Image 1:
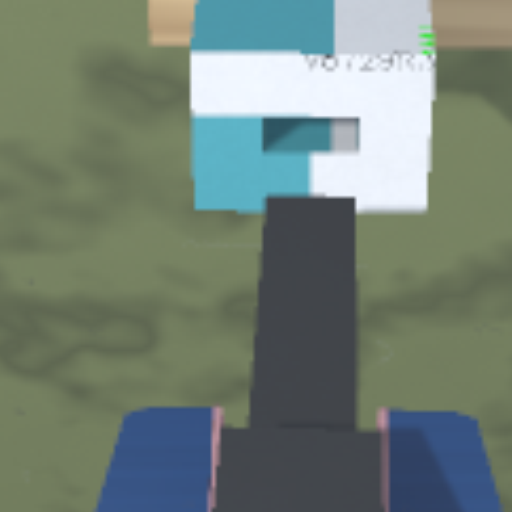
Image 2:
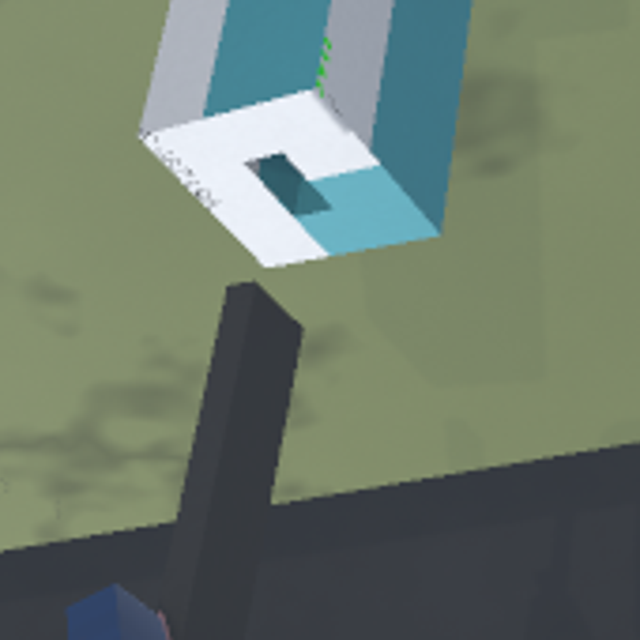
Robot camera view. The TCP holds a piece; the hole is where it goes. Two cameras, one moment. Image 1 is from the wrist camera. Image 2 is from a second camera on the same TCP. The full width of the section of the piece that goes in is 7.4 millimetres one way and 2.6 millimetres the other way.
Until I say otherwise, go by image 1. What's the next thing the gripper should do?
It's lined up and straight, so slide it straight in.
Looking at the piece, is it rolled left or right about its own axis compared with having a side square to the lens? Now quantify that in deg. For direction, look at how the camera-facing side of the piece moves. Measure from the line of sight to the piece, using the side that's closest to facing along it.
left, 1°
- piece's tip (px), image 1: [310, 207]
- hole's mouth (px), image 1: [311, 134]
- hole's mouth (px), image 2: [288, 185]
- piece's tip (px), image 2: [266, 303]
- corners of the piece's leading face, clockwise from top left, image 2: [227, 282], [257, 278], [304, 324], [275, 328]
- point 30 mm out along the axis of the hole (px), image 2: [229, 501]
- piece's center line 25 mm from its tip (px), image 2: [208, 587]
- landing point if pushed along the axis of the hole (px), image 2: [288, 185]
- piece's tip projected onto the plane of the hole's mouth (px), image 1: [311, 134]
